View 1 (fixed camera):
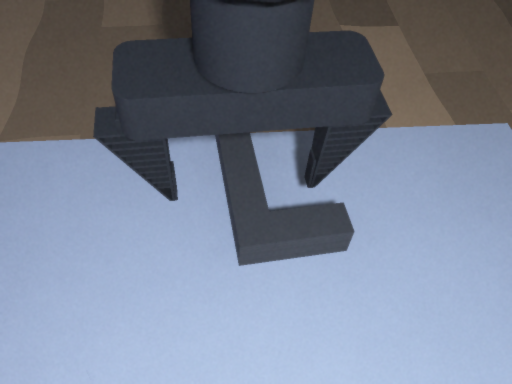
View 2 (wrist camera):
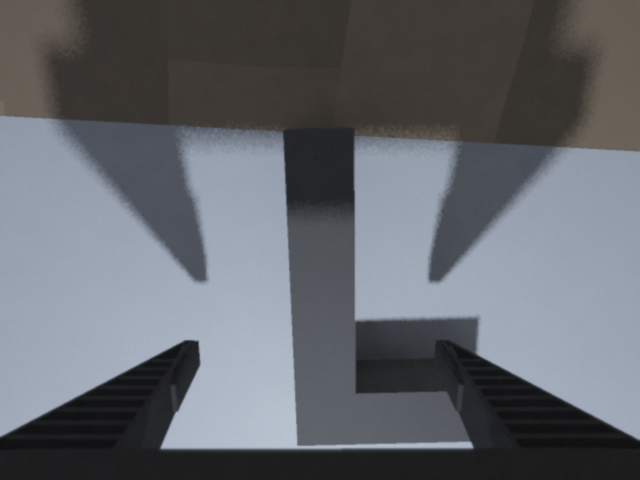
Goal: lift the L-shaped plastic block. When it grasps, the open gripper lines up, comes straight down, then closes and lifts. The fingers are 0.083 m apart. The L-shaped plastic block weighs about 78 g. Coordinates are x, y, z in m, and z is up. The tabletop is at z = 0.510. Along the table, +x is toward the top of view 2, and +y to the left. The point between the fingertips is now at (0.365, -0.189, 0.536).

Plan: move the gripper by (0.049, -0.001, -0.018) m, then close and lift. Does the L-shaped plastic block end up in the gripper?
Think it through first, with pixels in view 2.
Open fingertips: (205, 205) and (433, 205)
Their height above the table: 0.007 m
Way in: clear.
The fingers overlap it by 0.016 m from their tips.
Width at the pads: 0.022 m
Once gripped, the pads press on it head-on.
Weight: about 78 g
Center of mass: (350, 324), 0.047 m horizontally from the middle of where it's gripped
The pads can hold that.
Answer: Yes.

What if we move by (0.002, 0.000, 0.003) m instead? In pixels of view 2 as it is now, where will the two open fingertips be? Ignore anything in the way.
(197, 350) and (437, 350)

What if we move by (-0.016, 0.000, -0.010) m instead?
(209, 374) and (424, 374)

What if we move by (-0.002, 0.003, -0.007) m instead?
(196, 347) and (420, 347)

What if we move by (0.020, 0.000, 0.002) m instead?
(193, 303) and (440, 303)
